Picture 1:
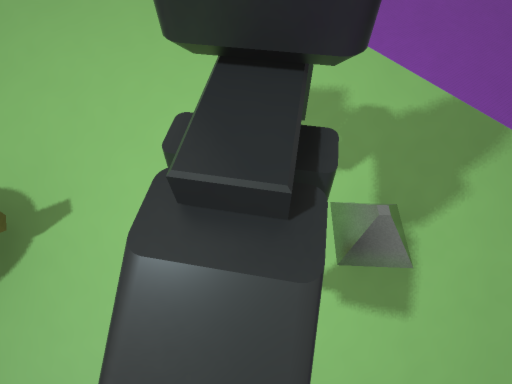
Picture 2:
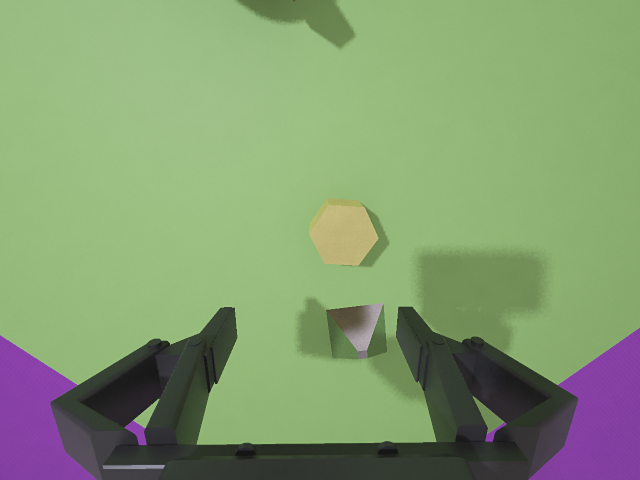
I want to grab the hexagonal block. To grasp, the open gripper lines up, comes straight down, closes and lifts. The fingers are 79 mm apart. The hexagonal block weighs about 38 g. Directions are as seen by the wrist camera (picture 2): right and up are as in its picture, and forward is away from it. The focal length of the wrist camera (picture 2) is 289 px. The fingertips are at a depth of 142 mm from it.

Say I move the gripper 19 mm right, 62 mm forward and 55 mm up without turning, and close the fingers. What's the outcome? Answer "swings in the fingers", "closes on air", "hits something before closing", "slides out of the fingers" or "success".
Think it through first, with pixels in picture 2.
Open fingertips: (288, 220) and (399, 220)
Their height above the table: 11 mm
Way in: clear.
The fingers overlap it by 21 mm from their tips.
Width at the pads: 45 mm
Once gripped, the pads press on it head-on.
Weight: about 38 g
Center of mass: (341, 230), 6 mm horizontally from the middle of where it's gripped
The pads can hold that.
Answer: success

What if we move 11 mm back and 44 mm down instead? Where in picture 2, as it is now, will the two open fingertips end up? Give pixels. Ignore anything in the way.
(229, 428) and (403, 426)

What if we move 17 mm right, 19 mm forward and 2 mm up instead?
(277, 310) and (419, 309)

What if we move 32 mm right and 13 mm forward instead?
(302, 315) and (448, 315)

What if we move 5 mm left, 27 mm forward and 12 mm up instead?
(240, 289) and (375, 289)
